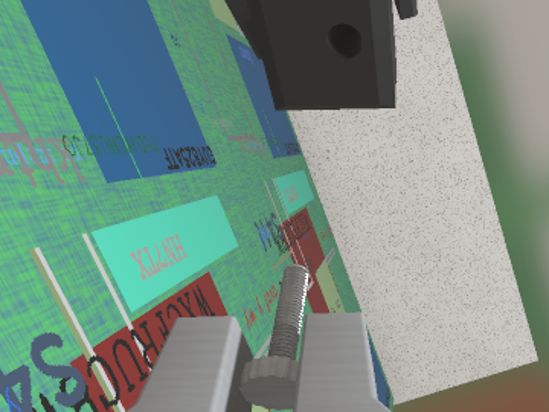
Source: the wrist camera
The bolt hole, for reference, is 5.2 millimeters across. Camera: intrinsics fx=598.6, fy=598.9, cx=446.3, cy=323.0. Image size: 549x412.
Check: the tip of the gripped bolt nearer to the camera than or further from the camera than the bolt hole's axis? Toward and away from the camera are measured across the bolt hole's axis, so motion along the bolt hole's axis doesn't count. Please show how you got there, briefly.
Tip at (296, 271), bolt hole at (344, 41)
Gap along the axis ≈ 22.8 mm
Pushed straight in, it lands at (310, 176)
Its miss has a component of 137.6 px further from the camera
Scale that way ≈ 5.22 px/mm
Offset = 137.6 / 5.22 = 26.4 mm
So: Further
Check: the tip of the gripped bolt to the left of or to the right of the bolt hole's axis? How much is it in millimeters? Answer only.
Left, 2.6 mm
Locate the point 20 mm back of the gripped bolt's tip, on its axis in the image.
(277, 381)
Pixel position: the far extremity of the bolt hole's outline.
(342, 57)
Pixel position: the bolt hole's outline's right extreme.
(362, 45)
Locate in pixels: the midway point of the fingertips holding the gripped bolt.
(280, 344)
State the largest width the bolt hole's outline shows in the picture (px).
37 px
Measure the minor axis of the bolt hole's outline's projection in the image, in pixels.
33 px
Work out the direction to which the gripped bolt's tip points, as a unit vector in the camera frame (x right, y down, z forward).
[-0.02, -0.81, 0.59]
